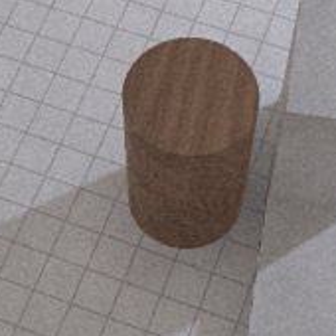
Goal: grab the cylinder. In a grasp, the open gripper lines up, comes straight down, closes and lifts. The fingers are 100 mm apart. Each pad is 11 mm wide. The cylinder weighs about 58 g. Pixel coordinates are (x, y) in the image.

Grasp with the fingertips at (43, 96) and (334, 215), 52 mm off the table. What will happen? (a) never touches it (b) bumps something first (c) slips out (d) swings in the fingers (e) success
e
